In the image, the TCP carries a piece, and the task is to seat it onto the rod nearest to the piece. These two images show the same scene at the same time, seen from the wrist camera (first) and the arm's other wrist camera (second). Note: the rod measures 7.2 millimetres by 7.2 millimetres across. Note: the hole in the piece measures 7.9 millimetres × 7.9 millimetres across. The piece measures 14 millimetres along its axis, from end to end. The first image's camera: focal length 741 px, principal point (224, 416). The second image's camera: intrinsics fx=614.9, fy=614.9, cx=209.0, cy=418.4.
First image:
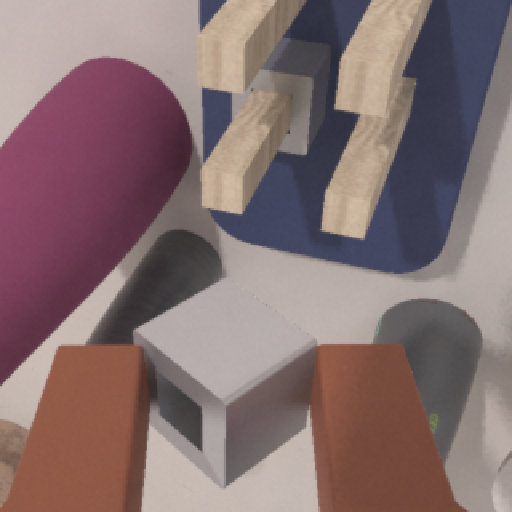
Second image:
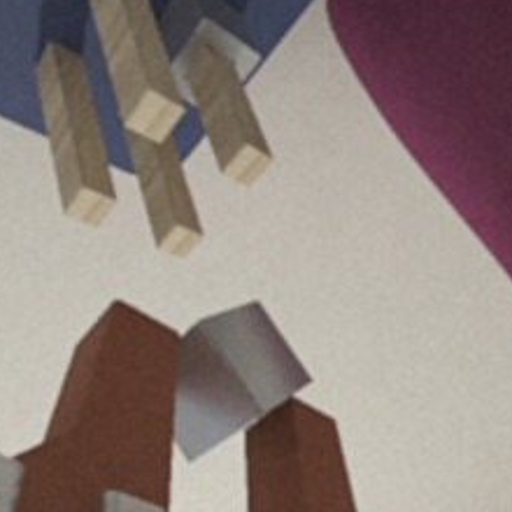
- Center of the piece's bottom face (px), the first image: (267, 353)
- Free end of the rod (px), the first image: (344, 216)
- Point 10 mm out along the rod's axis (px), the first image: (329, 253)
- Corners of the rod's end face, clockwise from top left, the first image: (325, 192), (370, 201), (363, 239), (321, 230)
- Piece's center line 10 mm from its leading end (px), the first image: (206, 393)
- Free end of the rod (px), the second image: (155, 117)
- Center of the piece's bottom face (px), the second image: (196, 338)
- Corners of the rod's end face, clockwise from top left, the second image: (149, 89), (185, 109), (160, 143), (124, 125)
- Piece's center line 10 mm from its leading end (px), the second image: (235, 397)
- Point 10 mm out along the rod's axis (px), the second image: (168, 160)
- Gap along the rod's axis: 39.3 mm
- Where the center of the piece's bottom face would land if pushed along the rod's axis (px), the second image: (141, 148)
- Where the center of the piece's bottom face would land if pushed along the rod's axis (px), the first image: (341, 182)
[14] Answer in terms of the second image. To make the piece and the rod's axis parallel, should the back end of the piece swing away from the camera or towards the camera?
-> Towards
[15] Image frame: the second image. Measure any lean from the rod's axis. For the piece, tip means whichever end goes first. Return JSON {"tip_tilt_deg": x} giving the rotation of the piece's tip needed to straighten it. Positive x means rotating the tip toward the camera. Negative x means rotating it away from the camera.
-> {"tip_tilt_deg": -23}
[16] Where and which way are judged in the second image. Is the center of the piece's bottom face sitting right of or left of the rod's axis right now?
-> Left
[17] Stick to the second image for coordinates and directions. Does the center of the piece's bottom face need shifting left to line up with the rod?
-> No
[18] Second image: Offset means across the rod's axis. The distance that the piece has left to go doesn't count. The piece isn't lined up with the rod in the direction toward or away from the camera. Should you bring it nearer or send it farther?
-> Nearer
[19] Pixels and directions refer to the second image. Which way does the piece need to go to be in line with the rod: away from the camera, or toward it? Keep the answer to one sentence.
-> It needs to go toward the camera.
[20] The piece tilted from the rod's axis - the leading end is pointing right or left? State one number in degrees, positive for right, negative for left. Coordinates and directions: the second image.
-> -17
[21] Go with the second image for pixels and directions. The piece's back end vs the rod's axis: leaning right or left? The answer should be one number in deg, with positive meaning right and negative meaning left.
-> +17
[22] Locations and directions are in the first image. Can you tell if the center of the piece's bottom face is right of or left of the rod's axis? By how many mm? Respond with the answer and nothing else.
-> Left, 2.6 mm
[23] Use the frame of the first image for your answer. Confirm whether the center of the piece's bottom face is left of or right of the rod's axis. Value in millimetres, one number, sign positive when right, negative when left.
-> -2.6
